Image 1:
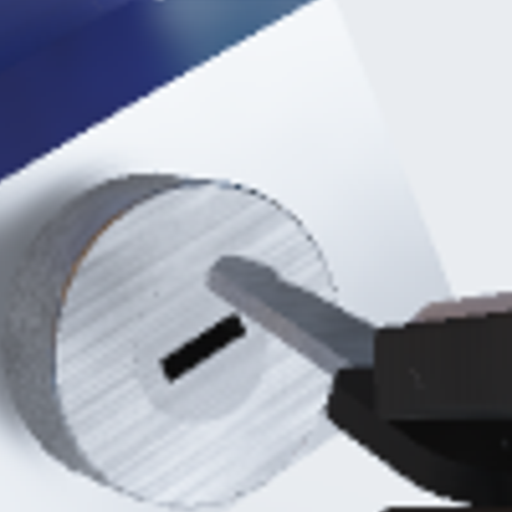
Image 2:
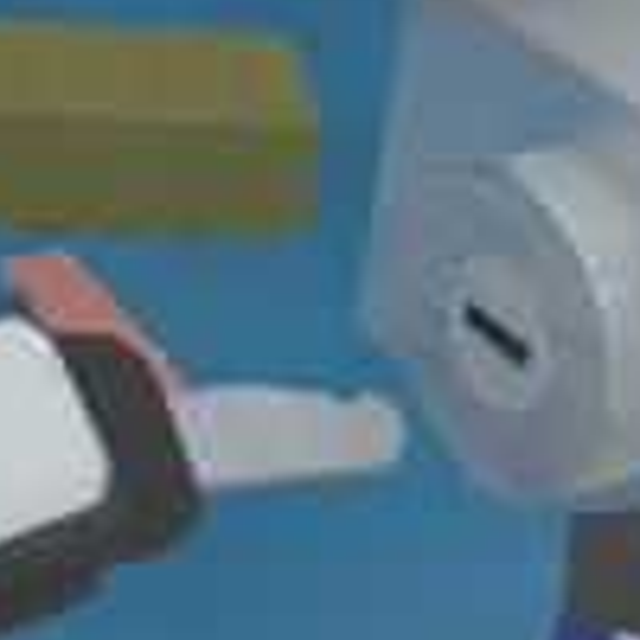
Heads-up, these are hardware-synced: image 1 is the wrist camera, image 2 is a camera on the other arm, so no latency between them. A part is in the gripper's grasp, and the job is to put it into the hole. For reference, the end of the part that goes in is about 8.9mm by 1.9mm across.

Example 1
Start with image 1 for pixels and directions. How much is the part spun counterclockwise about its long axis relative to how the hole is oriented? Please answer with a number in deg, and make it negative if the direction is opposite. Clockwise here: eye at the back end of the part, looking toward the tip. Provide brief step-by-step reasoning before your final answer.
Across its tip, its midline runs from (229, 276) to (234, 256)
Matched to the hole, that would run from (234, 275) to (229, 258)
So it's rolled about 33° clockwise
Answer: -33

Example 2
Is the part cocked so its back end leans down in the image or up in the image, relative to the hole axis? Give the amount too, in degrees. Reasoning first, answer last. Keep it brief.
Tip at (232, 266)
30 mm back along its center line: (424, 398)
If it were straight, that would be at (424, 308)
The difference has a component of 87.4 px down in the image
At about 12.69 px/mm, that's 87.4 / 12.69 = 6.9 mm
Its back end leans asin(6.9 / 30) = 13° that way, so its tip points up in the image
Answer: down, 13°

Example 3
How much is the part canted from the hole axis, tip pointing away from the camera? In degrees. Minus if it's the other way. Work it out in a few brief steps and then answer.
Tip at (232, 266)
30 mm back along its center line: (424, 398)
If it were straight, that would be at (424, 308)
The difference has a component of 30.0 px farther from the camera
At about 10.18 px/mm, that's 30.0 / 10.18 = 2.9 mm
Its back end leans asin(2.9 / 30) = 6° that way, so its tip points closer to the camera
Answer: -6

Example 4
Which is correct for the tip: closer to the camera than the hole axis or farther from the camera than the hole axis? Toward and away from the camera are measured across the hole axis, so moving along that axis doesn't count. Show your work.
Image 1: tip at (232, 266), hole at (202, 347)
Image 2: tip at (393, 422), hole at (497, 335)
Let g be the gap along the axis, d the offset away from image 1's camera, and s the offset downward in image 1
s ≈ -7.9 mm
In image 1 it looks 0.5 mm out along the axis: 0.51 g + 0.86 d + 0.04 s = 0.5
In image 2 it looks 11.3 mm out along the axis: 0.81 g + 0.09 d - 0.58 s = 11.3
Solving: g = 8.8 mm, d = -4.2 mm
Answer: closer

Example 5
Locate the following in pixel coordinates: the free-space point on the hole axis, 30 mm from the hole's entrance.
(378, 398)

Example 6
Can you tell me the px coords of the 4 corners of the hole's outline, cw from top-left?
(158, 360), (236, 310), (246, 333), (168, 384)

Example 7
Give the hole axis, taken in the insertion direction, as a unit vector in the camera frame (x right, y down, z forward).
[-0.47, -0.21, 0.86]

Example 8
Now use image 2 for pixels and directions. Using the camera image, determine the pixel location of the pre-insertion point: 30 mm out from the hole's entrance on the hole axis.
(221, 405)

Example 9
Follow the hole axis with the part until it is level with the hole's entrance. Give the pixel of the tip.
(468, 401)

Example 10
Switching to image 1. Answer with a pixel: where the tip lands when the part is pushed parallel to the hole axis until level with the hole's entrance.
(185, 257)

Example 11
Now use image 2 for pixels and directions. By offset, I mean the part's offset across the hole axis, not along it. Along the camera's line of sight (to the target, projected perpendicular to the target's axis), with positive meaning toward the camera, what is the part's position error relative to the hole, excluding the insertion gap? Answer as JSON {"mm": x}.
{"mm": -7.2}

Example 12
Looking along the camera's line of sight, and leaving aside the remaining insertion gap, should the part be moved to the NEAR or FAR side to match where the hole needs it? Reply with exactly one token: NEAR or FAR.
NEAR

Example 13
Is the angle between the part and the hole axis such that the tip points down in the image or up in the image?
down

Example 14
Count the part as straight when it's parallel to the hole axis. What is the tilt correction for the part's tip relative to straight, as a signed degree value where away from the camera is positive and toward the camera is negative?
-12°

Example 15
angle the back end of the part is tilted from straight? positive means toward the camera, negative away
+12°
